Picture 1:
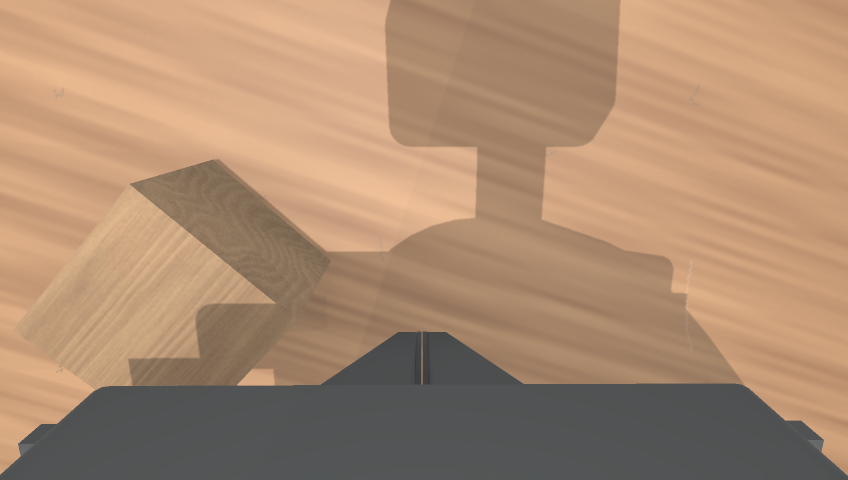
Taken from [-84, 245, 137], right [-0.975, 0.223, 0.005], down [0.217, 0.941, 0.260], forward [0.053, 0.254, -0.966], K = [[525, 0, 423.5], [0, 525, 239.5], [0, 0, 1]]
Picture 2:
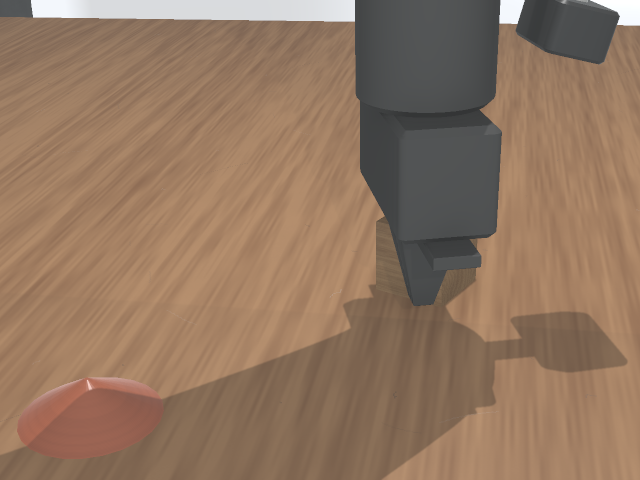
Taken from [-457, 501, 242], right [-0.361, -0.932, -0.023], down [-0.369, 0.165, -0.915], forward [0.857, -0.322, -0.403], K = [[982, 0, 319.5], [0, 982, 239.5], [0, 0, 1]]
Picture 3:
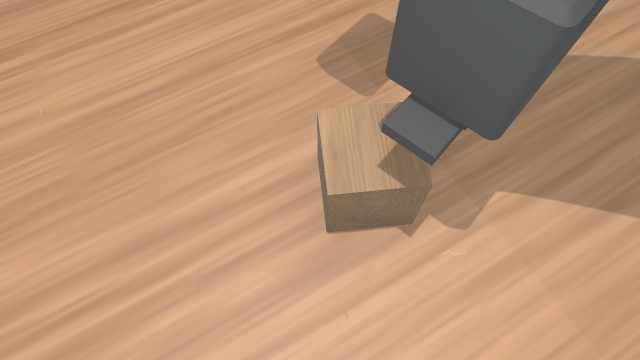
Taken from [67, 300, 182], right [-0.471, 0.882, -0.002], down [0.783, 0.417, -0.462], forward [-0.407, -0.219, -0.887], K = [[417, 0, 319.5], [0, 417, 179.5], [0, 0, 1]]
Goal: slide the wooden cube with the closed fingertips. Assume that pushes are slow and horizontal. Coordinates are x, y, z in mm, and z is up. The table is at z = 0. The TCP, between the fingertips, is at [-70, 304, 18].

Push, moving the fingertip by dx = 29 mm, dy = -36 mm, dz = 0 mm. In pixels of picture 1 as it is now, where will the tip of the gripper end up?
[267, 237]

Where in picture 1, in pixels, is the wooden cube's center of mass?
[196, 290]

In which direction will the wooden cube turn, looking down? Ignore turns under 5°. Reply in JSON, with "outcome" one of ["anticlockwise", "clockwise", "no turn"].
{"outcome": "anticlockwise"}

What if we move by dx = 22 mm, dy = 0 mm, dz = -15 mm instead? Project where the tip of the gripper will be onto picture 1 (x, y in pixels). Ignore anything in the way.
[346, 340]

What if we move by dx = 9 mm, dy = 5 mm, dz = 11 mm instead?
[389, 399]
